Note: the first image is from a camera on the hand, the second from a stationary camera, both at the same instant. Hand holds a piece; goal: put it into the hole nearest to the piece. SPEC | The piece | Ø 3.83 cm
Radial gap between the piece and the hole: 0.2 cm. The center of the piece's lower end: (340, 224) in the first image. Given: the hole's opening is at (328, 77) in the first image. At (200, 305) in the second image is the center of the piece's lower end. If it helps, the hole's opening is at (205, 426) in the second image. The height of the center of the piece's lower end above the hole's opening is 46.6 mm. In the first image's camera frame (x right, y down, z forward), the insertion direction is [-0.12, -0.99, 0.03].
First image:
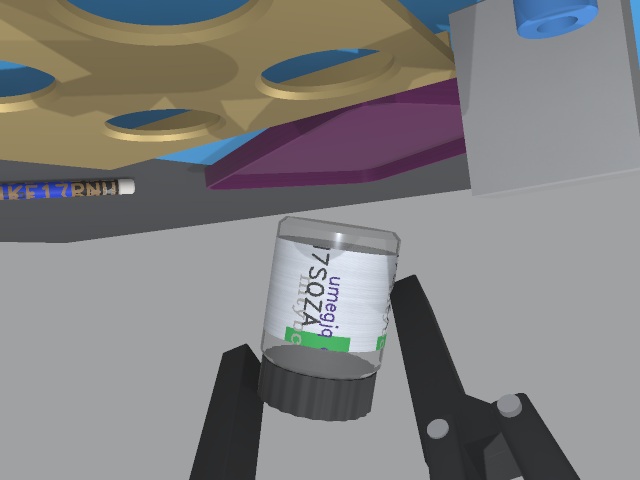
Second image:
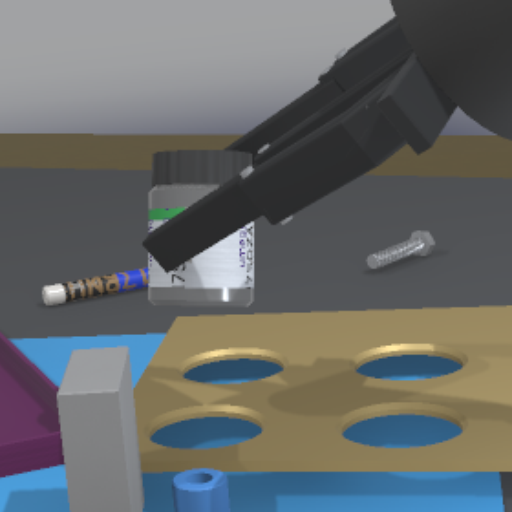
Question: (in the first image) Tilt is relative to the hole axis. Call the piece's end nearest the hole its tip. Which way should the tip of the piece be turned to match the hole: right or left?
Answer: Left

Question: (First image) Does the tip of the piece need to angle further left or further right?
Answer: Further left

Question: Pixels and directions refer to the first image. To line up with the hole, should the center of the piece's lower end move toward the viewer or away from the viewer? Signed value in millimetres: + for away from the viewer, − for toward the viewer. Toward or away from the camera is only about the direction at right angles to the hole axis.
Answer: 2

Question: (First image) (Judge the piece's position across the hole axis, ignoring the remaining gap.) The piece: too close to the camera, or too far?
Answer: Too close

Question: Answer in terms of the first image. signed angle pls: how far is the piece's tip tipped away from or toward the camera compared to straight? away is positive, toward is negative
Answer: -5°

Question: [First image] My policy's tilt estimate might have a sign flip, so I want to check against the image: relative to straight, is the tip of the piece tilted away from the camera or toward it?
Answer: The tip is tilted toward the camera.
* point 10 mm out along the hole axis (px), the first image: (332, 108)
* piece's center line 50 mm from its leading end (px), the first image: (316, 381)
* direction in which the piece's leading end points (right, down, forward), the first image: [0.15, -0.99, -0.06]
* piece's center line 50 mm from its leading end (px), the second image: (201, 169)
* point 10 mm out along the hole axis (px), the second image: (202, 400)
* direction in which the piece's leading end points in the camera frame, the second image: [-0.01, 1.00, -0.02]
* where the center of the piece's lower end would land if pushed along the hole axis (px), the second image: (211, 425)
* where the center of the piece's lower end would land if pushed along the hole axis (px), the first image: (322, 76)

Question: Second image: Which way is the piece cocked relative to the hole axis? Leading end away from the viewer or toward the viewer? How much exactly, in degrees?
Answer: toward, 15°

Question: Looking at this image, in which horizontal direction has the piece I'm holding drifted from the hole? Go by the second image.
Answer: To the right.

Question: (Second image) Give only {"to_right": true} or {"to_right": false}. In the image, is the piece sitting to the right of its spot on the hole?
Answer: {"to_right": true}
